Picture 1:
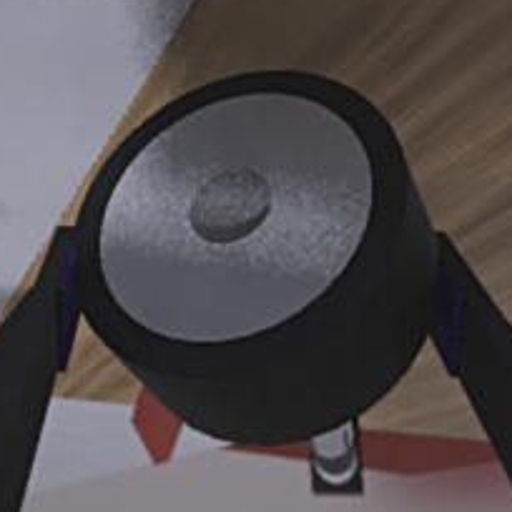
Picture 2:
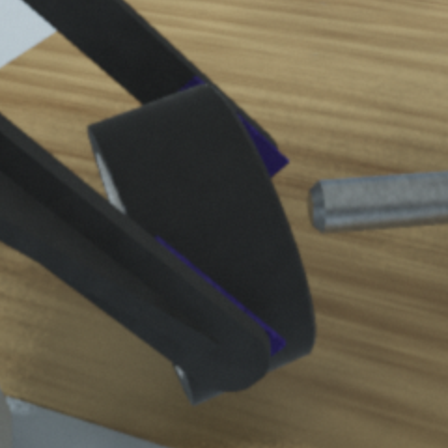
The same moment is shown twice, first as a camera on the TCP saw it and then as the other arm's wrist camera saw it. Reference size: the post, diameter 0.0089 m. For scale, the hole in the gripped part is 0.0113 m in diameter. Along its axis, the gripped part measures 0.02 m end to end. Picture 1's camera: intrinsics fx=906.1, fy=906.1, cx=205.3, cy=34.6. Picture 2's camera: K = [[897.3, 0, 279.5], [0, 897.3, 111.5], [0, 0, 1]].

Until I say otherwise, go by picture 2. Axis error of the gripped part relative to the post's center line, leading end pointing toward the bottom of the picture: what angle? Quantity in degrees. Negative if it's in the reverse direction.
-17

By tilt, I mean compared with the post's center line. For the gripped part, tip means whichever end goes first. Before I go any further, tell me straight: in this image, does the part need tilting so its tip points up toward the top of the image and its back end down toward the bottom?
No
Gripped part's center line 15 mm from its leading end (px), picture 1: (243, 225)
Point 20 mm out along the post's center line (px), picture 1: (287, 253)
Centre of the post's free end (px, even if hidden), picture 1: (298, 300)
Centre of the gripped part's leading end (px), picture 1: (279, 283)

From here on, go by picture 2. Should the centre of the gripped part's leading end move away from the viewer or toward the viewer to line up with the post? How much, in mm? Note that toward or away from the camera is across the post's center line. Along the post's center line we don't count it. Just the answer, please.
Away, 2 mm

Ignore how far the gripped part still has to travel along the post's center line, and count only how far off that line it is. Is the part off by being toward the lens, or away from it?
Toward the lens, 2 mm.
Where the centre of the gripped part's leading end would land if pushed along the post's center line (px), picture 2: (313, 212)
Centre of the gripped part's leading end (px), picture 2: (255, 216)
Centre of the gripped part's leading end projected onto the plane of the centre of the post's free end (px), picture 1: (285, 303)
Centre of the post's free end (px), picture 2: (310, 207)
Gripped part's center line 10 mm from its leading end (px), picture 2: (197, 240)

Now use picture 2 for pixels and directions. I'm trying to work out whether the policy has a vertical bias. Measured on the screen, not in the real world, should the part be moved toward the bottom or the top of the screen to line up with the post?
Top

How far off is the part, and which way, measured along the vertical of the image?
1 mm toward the bottom

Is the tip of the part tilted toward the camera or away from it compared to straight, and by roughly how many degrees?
Away from the camera, 4°

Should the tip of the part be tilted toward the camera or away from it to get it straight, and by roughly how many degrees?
Toward the camera, 4°
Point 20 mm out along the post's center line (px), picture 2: (188, 216)
